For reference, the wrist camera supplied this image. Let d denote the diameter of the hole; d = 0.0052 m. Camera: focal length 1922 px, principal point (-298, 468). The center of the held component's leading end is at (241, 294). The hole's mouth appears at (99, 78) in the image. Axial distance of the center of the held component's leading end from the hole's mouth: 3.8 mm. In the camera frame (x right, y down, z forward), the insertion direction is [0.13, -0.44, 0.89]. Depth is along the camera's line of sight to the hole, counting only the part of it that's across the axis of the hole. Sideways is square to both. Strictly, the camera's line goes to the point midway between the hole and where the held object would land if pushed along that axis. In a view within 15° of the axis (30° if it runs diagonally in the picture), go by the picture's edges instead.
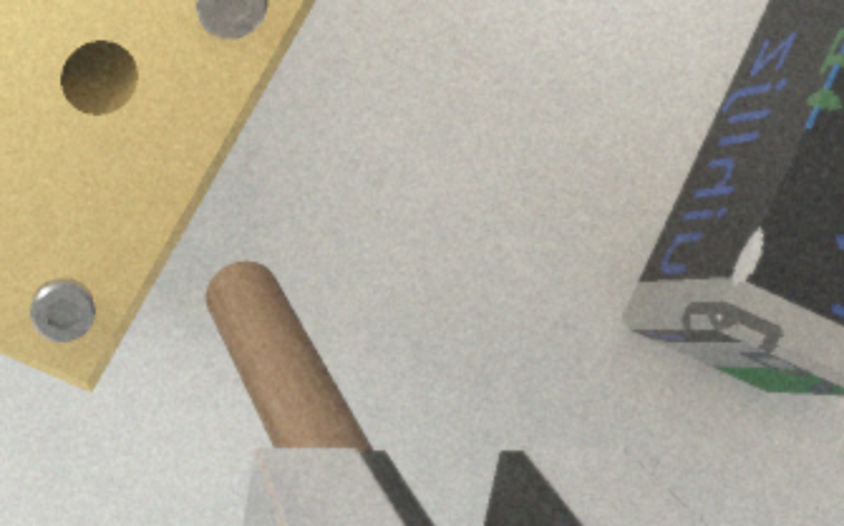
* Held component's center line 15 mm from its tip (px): (292, 390)
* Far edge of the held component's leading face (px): (250, 325)
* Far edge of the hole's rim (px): (109, 113)
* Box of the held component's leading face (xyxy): [205, 261, 278, 326]
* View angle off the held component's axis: 27°
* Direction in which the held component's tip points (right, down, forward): [0.04, -0.48, 0.88]
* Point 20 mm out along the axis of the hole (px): (117, 167)
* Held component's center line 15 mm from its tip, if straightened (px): (271, 382)
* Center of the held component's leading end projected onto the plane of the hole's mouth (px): (235, 274)
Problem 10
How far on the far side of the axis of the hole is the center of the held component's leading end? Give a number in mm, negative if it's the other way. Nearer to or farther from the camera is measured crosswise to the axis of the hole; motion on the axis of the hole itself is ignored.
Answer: 17
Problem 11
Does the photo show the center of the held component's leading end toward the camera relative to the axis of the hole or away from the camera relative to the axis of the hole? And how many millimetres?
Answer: 17 mm away
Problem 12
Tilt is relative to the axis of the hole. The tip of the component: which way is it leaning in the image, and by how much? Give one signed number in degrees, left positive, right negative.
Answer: 4°
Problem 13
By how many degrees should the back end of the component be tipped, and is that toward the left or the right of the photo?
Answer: 4°, toward the left.
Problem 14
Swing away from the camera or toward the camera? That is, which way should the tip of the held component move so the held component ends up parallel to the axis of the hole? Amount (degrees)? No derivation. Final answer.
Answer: 4° away
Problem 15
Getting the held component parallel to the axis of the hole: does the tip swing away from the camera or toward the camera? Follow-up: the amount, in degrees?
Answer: 4° away
